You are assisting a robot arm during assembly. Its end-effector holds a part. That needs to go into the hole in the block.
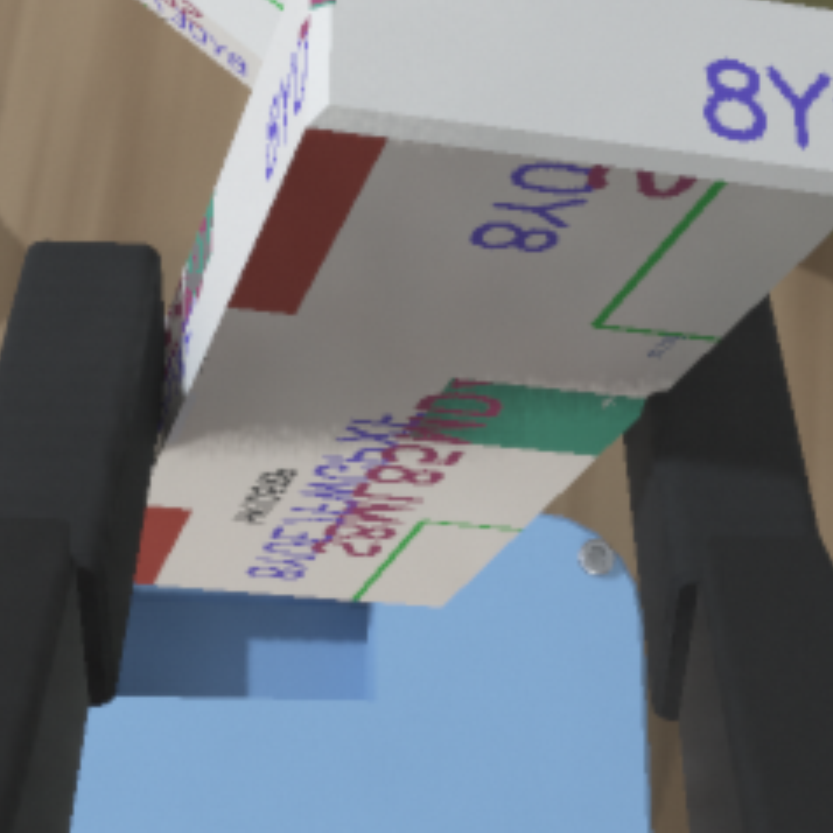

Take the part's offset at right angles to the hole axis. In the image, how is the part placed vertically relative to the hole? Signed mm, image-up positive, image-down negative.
-4 mm

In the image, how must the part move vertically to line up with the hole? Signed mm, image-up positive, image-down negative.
+4 mm

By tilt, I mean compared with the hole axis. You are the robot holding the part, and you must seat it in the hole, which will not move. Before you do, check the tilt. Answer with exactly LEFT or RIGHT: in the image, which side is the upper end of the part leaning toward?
RIGHT

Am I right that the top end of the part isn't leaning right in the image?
No

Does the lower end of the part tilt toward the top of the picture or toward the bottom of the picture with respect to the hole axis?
down

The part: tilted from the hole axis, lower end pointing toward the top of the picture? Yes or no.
no

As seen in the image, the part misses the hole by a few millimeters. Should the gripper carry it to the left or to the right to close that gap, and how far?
To the left, 1 mm
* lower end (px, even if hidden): [276, 534]
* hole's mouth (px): [241, 639]
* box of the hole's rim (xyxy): [101, 577, 376, 701]
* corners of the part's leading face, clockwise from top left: [122, 469], [430, 496], [429, 599], [114, 574]
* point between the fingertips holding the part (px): [394, 319]
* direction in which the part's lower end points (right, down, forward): [-0.25, 0.40, 0.88]

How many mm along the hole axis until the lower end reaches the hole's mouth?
Hard to tell from nearly end-on: about 61 to 85 mm. A side view would settle it.
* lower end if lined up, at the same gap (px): [267, 490]
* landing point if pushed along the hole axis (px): [248, 673]
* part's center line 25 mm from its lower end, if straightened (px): [294, 450]
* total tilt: 8.6 deg
